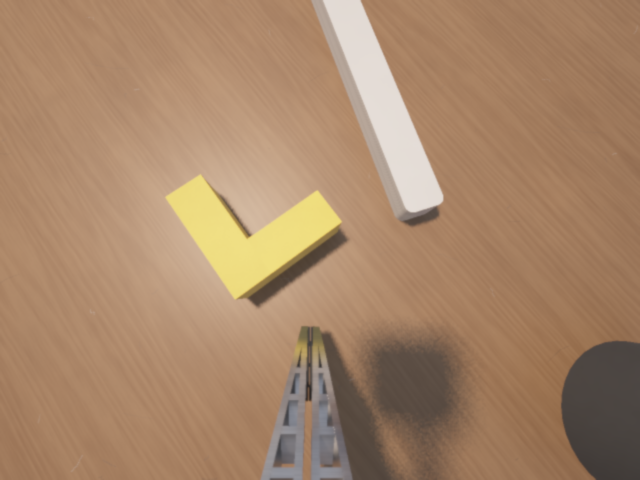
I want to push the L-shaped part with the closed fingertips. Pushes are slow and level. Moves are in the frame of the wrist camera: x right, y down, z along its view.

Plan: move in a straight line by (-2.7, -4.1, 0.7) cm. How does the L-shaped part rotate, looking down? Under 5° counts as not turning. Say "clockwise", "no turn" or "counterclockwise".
no turn

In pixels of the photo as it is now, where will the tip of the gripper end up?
(262, 257)

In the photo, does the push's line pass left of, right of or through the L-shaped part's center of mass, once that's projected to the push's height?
Through it
